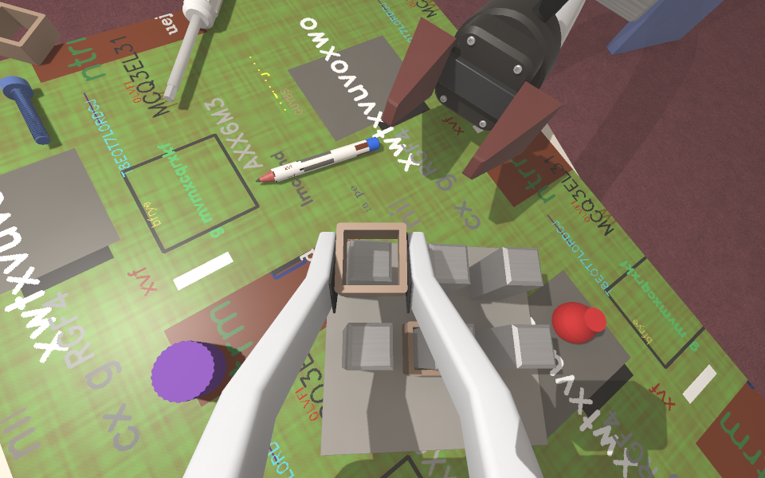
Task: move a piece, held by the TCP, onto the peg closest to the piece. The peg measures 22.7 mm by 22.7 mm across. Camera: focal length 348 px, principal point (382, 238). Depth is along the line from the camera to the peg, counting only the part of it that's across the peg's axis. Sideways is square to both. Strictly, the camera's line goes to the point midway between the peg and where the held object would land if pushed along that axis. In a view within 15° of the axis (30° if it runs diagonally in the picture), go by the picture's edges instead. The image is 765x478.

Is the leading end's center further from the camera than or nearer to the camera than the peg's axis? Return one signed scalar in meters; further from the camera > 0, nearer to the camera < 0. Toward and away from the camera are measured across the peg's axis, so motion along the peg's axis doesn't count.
-0.0057

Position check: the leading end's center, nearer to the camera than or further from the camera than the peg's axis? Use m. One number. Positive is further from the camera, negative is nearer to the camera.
-0.0057

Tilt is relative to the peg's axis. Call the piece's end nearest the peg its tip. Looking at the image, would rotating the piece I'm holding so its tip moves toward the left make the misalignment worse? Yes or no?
No

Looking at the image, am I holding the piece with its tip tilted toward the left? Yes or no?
No

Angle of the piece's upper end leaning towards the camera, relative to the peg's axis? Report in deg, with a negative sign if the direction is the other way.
8

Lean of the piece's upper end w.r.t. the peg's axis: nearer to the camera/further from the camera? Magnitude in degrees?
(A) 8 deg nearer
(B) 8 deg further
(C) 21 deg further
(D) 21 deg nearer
A

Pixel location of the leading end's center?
(372, 263)

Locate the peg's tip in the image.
(371, 259)

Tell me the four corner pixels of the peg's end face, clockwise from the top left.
(354, 242), (388, 243), (389, 276), (353, 275)

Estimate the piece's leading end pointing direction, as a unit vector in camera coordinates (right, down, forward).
[0.00, 0.25, 0.97]

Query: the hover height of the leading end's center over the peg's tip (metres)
0.0126

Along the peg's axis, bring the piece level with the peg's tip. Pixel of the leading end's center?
(369, 269)

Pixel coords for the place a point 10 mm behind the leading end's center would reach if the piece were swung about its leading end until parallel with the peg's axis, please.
(375, 258)
